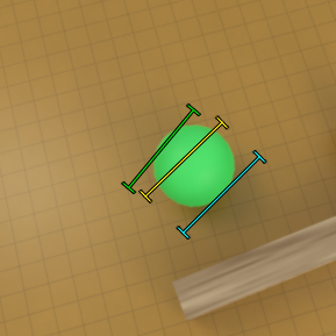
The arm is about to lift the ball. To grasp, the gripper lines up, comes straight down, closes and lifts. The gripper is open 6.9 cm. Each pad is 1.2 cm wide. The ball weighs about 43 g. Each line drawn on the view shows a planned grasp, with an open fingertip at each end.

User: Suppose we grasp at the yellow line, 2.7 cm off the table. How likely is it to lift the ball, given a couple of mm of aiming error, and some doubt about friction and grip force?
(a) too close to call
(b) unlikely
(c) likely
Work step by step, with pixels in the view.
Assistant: Open fingertips: (145, 196) and (222, 122)
Way in: clear.
The fingers overlap it by 2.4 cm from their tips.
Width at the pads: 5.0 cm
Once gripped, the pads press on it about 15° from head-on.
Weight: about 43 g
Center of mass: (194, 166), 0.8 cm horizontally from the middle of where it's gripped
The pads can hold that.
Answer: c
